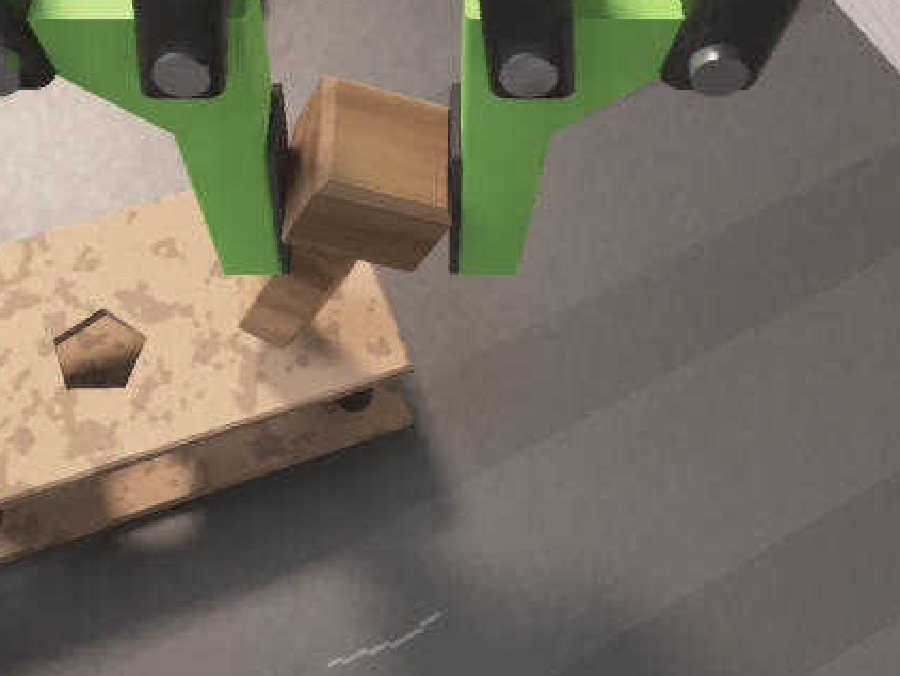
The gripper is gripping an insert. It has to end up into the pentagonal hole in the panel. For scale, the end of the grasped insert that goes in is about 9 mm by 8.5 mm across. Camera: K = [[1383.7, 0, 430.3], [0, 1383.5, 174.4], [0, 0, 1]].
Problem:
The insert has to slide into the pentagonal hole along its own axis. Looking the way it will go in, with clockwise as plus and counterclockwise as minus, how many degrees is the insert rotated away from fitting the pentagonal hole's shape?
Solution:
+22°
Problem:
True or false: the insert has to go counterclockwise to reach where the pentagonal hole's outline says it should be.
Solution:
True.
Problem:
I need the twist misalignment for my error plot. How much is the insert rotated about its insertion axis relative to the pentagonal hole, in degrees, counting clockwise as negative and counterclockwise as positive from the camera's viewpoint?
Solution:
-22°
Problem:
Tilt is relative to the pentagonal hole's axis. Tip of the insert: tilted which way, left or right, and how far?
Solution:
20° to the left
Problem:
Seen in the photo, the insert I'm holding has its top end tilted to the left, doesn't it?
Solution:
No
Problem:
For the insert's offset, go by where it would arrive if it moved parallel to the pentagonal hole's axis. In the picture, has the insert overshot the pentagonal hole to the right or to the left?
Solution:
It has overshot to the right.
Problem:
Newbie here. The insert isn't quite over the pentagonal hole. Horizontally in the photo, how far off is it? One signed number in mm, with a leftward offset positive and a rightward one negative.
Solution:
-19.4 mm
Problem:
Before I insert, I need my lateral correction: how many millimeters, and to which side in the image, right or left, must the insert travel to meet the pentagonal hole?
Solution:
19.4 mm, left
